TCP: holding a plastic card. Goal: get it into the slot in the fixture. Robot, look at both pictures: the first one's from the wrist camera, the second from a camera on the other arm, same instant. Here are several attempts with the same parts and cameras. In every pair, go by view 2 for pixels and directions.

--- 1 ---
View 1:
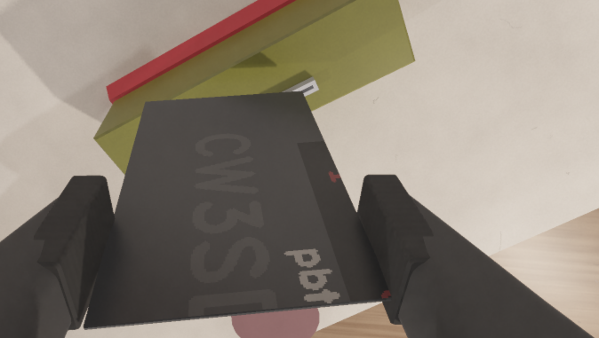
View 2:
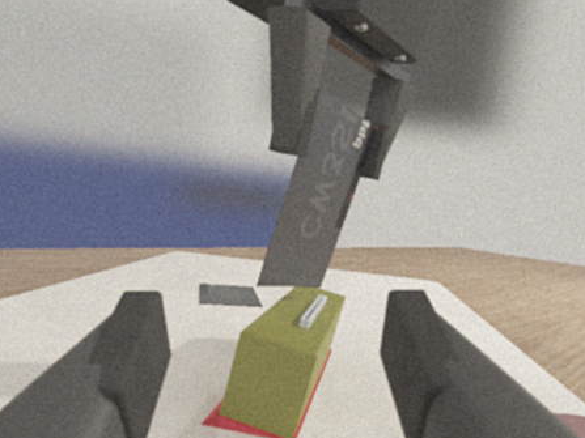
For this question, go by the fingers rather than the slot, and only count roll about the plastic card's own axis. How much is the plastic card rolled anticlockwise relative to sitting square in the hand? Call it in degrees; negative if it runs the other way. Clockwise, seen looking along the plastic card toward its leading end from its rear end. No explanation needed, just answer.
3
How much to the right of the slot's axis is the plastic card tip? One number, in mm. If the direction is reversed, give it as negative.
-14

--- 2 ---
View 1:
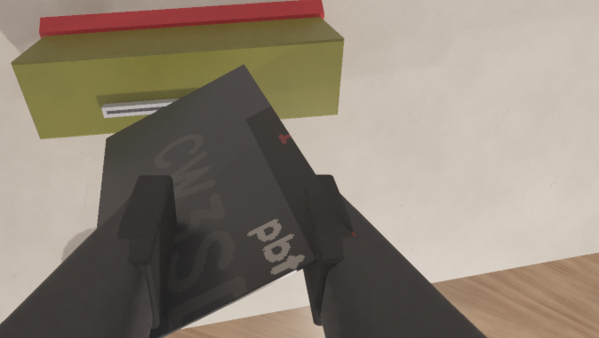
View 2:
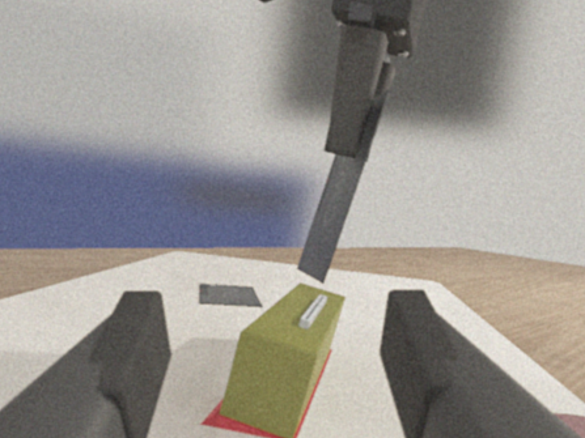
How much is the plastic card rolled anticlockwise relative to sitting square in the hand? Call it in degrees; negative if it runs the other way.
25
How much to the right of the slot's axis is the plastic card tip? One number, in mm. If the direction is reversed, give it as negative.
-8

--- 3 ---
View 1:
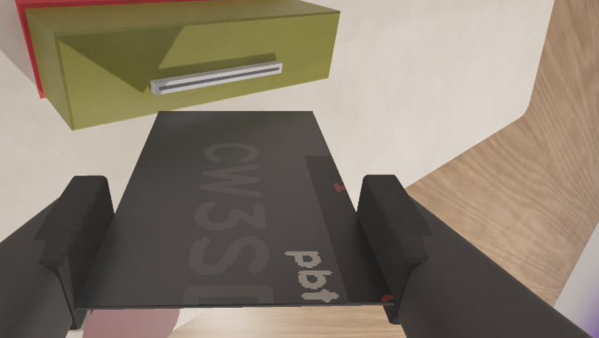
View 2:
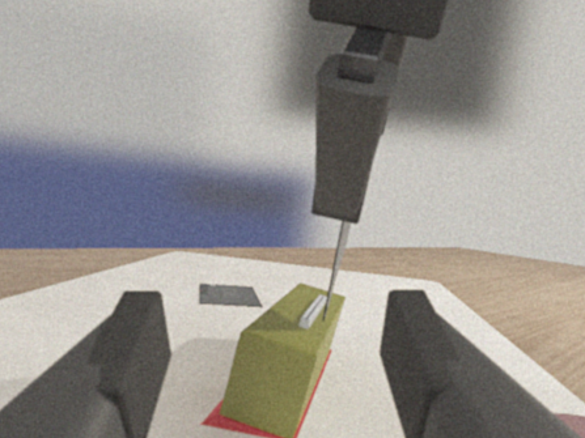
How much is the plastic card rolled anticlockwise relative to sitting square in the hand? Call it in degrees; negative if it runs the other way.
0
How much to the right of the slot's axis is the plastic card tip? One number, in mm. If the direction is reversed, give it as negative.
5
